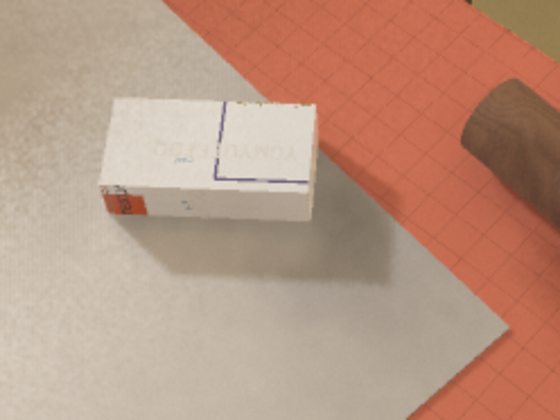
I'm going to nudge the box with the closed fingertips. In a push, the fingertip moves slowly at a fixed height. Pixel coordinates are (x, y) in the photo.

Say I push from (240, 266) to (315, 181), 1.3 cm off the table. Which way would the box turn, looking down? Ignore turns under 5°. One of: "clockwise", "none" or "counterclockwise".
counterclockwise
